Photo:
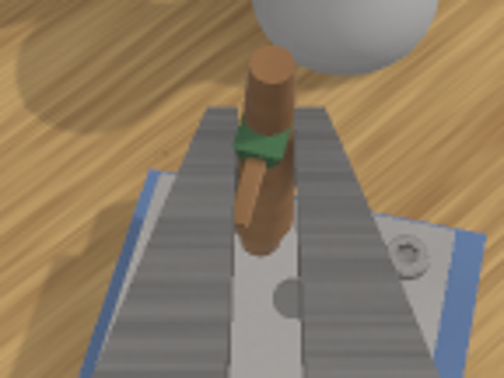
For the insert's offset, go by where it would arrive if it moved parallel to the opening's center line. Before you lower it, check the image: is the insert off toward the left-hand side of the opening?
Yes

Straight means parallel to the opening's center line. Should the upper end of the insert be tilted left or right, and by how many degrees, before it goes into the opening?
Left, 6 degrees

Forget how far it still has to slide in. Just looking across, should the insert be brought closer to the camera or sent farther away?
closer

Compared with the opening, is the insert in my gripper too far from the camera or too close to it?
It's too far from the camera.
